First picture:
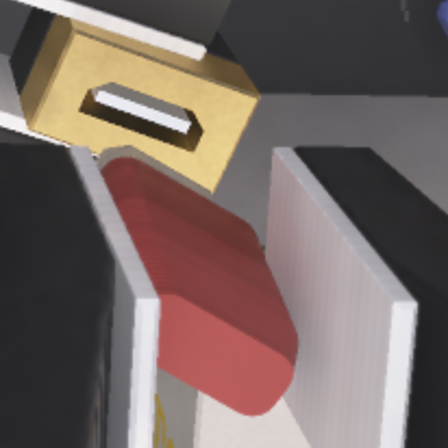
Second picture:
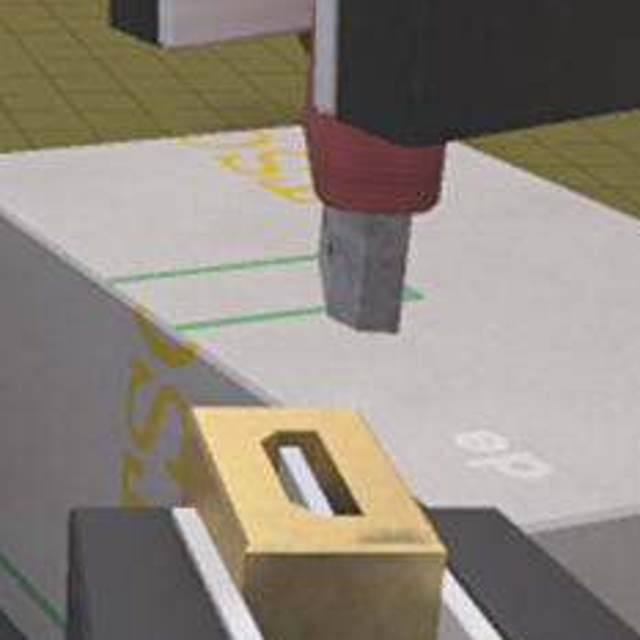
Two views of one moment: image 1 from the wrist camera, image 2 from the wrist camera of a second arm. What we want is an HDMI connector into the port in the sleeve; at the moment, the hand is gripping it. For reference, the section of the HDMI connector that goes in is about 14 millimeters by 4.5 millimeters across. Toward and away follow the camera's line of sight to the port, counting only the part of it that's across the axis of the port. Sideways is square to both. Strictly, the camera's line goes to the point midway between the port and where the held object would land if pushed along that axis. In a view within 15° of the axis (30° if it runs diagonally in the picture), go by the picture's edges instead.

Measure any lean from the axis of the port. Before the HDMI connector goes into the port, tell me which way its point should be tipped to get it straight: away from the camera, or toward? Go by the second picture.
Toward
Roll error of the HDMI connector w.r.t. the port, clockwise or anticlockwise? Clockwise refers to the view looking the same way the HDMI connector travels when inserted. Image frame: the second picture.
clockwise
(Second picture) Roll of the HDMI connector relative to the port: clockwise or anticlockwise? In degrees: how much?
clockwise, 9 degrees
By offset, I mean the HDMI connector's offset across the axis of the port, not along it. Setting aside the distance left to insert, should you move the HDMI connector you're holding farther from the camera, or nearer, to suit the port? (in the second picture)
Nearer
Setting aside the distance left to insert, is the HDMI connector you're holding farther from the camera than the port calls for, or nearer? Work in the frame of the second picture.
Farther
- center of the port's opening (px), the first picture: (144, 114)
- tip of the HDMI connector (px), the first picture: (158, 183)
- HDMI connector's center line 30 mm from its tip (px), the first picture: (199, 320)
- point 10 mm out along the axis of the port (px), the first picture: (160, 150)
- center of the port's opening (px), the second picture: (306, 470)
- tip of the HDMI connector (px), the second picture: (354, 290)
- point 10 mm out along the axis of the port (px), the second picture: (317, 340)
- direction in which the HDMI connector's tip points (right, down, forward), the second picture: [0.00, 0.93, 0.37]
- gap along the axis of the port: 13.7 mm
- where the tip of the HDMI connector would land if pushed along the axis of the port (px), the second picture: (339, 470)
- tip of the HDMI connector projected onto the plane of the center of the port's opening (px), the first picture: (136, 132)
